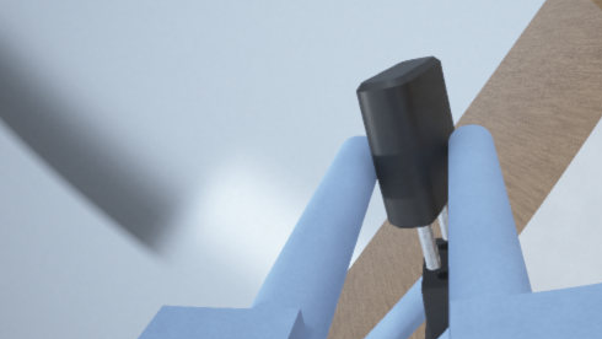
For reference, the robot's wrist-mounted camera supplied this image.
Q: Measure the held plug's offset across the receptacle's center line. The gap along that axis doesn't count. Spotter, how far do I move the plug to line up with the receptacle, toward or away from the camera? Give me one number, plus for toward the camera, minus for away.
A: -6.2 mm
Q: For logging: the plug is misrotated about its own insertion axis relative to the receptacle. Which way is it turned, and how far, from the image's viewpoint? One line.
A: clockwise 14 degrees
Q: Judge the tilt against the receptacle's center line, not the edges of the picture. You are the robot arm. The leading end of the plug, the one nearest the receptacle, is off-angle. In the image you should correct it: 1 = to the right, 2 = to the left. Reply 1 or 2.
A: 2
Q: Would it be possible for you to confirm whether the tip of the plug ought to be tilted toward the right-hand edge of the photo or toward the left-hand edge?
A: It ought to be tilted toward the left-hand edge.
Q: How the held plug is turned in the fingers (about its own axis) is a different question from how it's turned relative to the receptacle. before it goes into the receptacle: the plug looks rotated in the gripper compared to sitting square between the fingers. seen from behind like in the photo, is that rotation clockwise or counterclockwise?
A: clockwise
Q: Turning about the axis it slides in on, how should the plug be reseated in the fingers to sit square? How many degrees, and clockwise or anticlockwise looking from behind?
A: 14 degrees anticlockwise
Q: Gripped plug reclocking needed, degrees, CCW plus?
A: +14°
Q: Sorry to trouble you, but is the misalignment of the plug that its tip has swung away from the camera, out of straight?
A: No
